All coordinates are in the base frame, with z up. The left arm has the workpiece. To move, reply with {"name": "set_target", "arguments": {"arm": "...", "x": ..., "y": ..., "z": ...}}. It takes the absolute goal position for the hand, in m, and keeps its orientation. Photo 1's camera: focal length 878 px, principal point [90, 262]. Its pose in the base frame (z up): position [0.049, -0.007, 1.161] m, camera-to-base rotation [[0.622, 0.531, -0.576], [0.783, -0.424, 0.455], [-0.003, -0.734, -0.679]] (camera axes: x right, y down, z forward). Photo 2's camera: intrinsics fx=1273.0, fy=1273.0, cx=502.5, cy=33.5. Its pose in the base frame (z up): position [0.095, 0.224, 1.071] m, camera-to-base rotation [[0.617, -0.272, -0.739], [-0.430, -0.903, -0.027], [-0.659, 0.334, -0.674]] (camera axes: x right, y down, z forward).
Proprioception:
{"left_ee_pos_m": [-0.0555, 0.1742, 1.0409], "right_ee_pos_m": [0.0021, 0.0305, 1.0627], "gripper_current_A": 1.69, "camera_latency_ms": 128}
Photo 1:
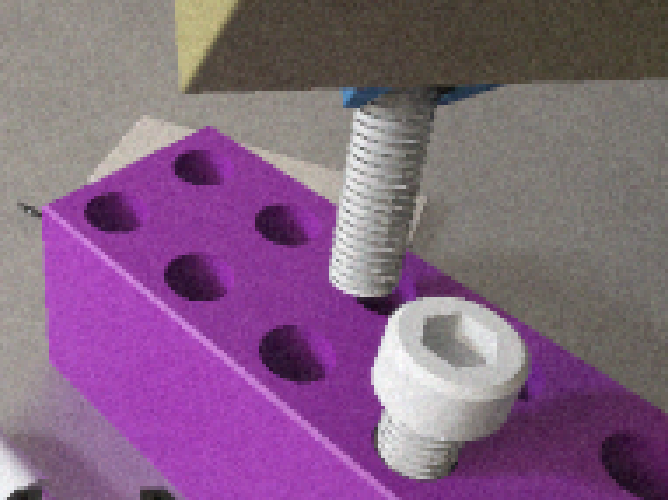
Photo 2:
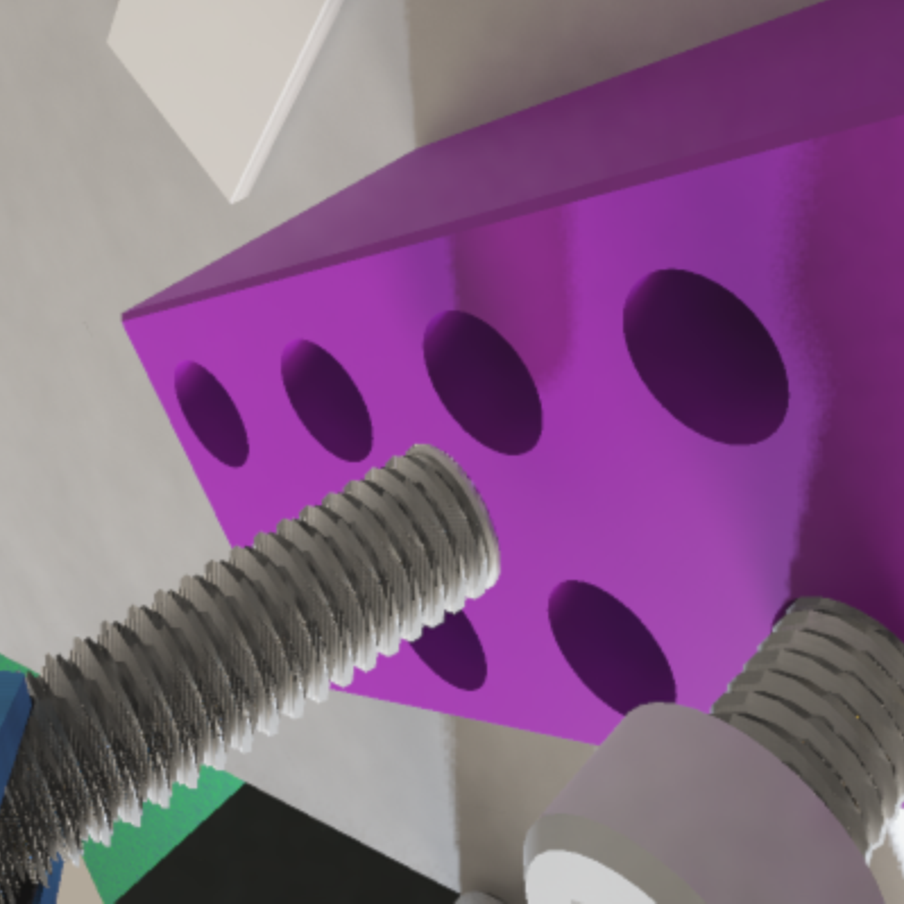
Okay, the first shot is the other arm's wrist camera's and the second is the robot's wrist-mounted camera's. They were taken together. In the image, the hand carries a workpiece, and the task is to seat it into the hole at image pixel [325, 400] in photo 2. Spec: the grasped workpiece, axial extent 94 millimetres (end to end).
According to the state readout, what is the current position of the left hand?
[-0.0555, 0.1742, 1.0409]
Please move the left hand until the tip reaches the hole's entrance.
{"name": "set_target", "arguments": {"arm": "left", "x": -0.0932, "y": 0.1862, "z": 1.0302}}
